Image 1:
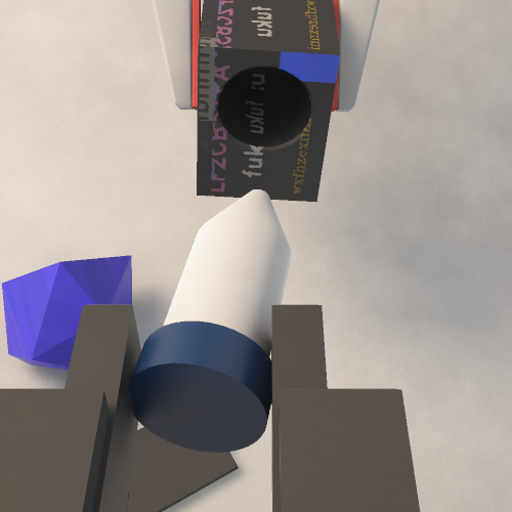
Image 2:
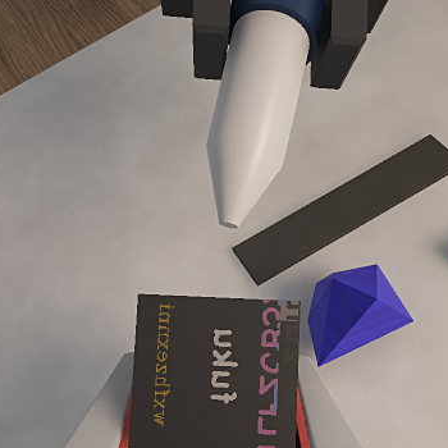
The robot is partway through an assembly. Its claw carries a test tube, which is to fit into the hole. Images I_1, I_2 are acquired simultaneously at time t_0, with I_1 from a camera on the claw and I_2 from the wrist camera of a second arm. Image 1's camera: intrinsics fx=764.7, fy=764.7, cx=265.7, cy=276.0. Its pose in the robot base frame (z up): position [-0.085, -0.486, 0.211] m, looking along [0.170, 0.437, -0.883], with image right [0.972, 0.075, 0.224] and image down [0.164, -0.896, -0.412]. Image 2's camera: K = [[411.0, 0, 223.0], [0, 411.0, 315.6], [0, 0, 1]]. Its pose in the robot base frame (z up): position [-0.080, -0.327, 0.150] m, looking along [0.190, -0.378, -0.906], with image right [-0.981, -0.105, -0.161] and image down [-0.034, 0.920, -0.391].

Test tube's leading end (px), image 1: (258, 198)
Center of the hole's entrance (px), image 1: (264, 110)
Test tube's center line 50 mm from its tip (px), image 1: (211, 360)
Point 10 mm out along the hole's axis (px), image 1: (264, 134)
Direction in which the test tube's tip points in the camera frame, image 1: [0.17, -0.68, 0.71]
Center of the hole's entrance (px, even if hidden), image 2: (220, 305)
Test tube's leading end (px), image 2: (228, 225)
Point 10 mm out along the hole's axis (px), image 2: (222, 264)
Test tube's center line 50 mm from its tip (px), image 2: (269, 48)
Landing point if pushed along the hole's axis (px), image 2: (224, 308)
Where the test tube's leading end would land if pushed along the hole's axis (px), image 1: (259, 140)
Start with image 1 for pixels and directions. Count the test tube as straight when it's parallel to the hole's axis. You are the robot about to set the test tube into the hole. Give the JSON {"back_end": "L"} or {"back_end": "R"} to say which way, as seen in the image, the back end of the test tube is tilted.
{"back_end": "L"}
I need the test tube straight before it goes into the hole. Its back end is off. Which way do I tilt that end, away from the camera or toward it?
Away from the camera.
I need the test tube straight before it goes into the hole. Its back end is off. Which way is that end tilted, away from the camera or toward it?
Toward the camera.
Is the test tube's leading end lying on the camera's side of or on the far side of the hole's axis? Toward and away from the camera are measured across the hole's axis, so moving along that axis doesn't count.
Far side
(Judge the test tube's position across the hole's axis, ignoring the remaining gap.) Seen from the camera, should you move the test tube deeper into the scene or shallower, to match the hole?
Shallower
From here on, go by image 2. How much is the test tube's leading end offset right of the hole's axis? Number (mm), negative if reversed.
0.9
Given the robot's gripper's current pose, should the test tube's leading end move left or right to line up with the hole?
Left
